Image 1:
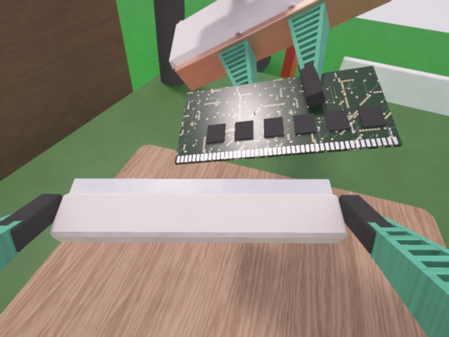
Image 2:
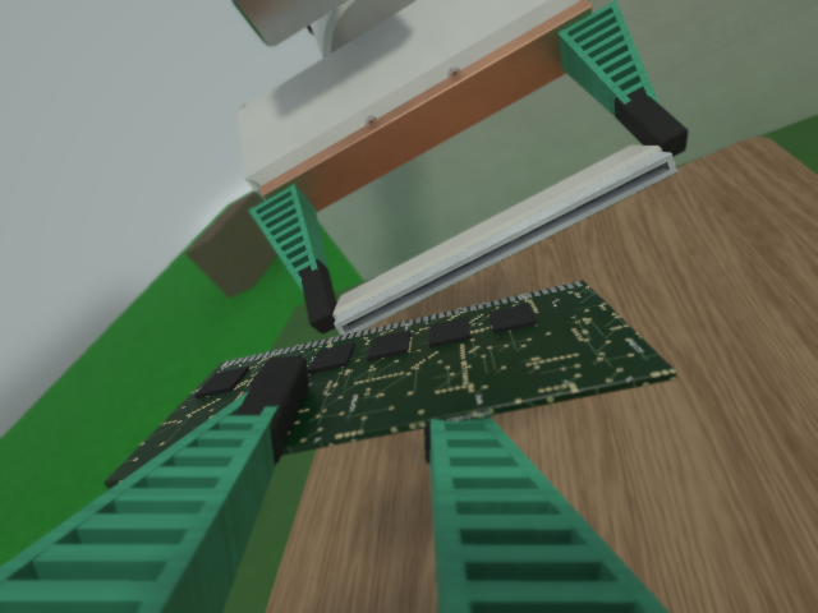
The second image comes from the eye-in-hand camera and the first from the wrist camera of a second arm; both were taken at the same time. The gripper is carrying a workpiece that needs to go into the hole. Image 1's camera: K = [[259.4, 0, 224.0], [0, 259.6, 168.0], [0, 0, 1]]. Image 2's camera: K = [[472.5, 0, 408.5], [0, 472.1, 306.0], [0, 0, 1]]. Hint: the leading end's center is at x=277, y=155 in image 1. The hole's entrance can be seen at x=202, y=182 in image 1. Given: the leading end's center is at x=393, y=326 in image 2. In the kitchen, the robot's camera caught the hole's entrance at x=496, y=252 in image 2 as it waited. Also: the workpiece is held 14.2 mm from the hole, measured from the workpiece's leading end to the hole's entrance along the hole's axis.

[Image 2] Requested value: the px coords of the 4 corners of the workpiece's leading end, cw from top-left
x=230, y=360, x=572, y=282, x=573, y=288, x=232, y=365
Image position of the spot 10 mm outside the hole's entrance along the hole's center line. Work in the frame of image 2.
x=502, y=261
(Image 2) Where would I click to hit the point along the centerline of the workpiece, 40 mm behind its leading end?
x=372, y=407
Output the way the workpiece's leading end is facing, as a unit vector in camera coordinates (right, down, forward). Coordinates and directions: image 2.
[0.06, -0.33, 0.94]
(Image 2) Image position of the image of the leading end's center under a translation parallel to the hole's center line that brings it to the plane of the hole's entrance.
x=394, y=307
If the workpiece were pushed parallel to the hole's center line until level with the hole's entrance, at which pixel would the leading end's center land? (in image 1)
x=281, y=183
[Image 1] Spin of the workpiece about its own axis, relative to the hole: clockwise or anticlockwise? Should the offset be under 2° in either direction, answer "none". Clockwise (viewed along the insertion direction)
Clockwise
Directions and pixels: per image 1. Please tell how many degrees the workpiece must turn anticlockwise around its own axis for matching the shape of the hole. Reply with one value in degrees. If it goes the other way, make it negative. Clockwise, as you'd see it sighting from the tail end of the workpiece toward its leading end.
13
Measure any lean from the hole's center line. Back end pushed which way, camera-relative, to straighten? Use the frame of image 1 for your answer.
Away from the camera.
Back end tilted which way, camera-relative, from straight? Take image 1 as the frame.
Toward the camera.
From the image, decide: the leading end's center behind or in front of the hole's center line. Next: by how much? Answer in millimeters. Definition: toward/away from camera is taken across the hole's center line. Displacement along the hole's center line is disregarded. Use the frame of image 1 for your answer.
Behind, 3 mm
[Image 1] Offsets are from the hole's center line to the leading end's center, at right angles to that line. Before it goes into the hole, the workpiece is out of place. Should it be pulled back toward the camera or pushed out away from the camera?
Pulled back
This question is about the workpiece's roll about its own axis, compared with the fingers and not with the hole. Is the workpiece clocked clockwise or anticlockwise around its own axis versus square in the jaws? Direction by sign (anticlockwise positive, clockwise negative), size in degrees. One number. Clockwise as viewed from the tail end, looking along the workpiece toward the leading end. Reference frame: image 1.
15
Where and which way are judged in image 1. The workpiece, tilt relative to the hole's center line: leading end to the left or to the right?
Left
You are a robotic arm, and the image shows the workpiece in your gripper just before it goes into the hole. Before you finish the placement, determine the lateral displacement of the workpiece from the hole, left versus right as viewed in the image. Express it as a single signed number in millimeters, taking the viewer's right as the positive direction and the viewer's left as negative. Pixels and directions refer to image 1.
+32 mm
